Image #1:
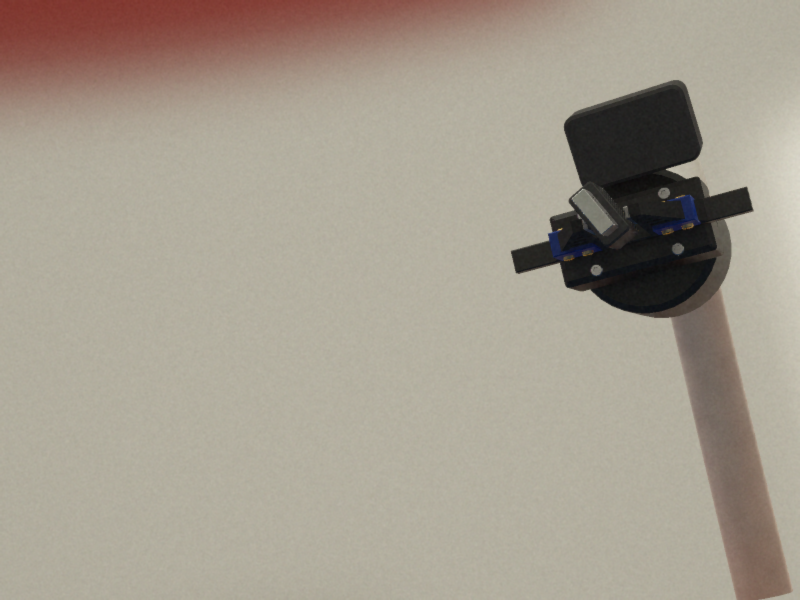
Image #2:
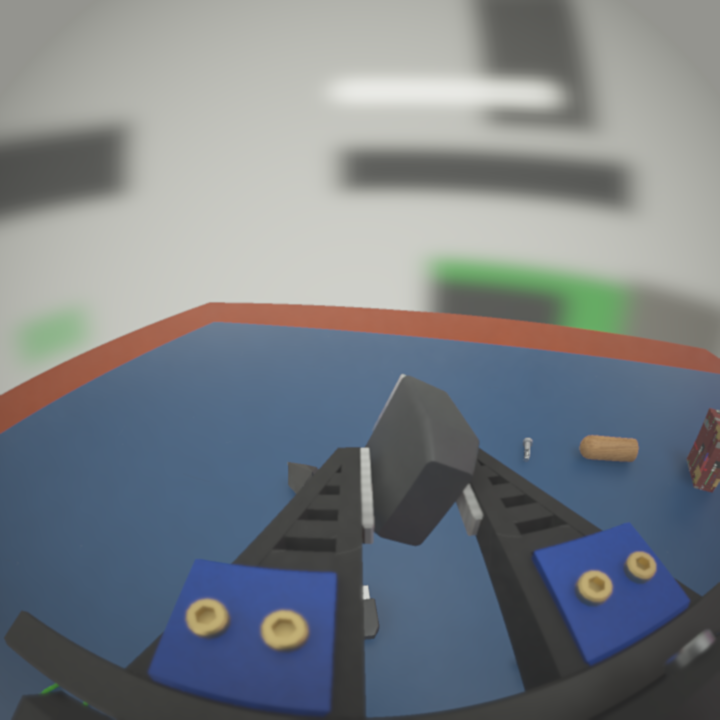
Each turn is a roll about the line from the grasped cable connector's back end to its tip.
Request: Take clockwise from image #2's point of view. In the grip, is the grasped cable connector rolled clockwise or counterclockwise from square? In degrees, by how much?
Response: 26° clockwise

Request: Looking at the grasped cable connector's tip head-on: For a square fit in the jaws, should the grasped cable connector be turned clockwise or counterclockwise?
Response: Clockwise

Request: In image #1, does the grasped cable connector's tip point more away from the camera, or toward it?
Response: Toward

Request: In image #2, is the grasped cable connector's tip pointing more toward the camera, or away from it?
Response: Away
